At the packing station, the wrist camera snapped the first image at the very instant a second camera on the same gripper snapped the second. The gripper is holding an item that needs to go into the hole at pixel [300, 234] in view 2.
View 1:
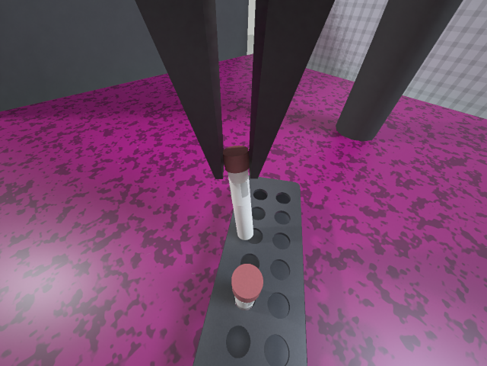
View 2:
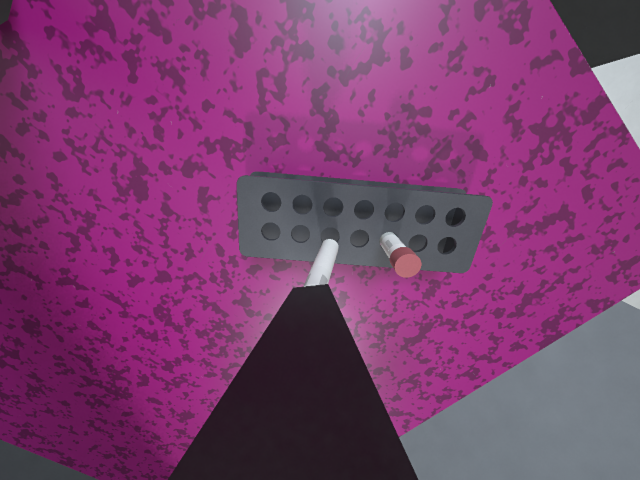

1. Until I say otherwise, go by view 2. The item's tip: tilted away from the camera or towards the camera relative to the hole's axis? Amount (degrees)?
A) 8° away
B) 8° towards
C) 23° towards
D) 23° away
B
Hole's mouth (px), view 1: [257, 213]
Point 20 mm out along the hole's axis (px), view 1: [259, 197]
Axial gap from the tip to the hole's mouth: 1.5 mm

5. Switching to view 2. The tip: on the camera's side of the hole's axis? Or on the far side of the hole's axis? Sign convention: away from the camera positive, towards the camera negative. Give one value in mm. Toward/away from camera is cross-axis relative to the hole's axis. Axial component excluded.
7.3

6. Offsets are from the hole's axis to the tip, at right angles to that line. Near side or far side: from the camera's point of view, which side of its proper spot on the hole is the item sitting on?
Far side
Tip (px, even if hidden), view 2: [330, 246]

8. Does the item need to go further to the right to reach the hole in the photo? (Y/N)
N

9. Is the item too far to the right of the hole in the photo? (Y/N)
Y

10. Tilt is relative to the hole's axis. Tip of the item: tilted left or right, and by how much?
Right by 13°

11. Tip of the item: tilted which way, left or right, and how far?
13° to the right
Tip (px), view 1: [245, 234]
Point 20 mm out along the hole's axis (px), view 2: [298, 245]
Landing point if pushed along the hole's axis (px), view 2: [330, 245]
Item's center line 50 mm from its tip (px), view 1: [238, 175]
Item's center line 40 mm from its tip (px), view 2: [316, 283]
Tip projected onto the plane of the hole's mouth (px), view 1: [245, 235]
